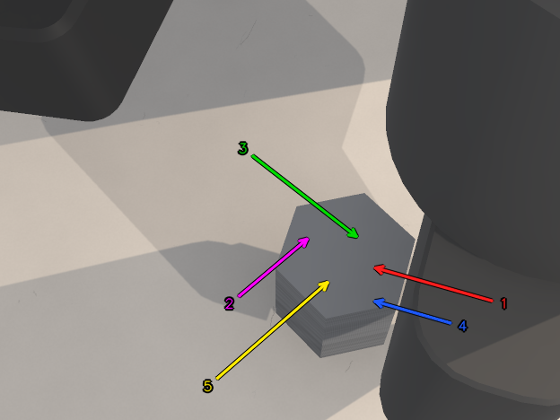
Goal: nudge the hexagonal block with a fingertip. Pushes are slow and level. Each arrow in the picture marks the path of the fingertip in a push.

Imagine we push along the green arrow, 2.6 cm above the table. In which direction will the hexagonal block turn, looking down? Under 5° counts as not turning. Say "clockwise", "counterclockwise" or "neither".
clockwise
